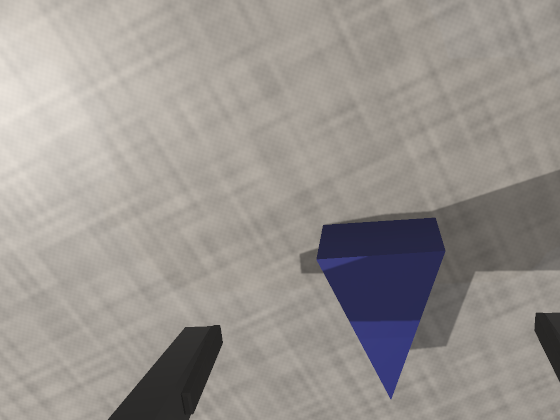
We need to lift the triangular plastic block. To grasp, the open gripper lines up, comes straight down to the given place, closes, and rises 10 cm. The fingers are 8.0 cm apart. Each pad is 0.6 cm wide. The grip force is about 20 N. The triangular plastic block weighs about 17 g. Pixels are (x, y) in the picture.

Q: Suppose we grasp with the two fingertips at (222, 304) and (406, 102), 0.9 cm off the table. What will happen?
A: The fingers miss it, and close on air.
